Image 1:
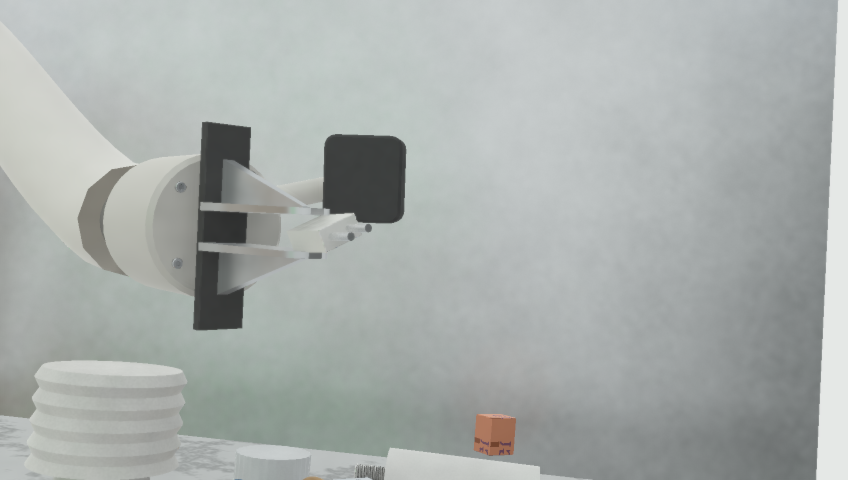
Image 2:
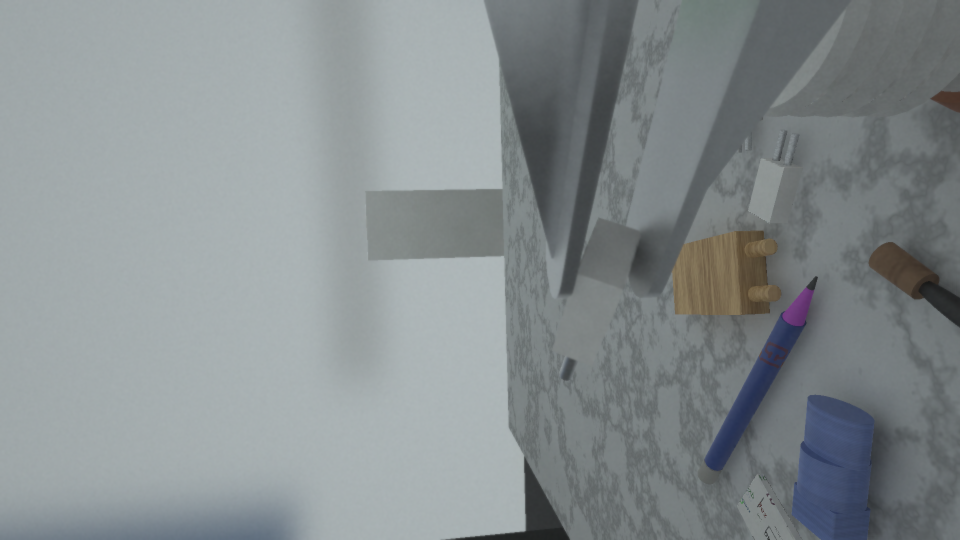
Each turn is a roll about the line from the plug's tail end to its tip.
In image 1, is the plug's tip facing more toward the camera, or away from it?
toward
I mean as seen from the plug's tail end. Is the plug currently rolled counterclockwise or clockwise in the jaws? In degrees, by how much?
clockwise, 24.5 deg
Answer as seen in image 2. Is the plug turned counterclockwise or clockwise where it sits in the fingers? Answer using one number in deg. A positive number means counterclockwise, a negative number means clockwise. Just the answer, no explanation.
-24.5
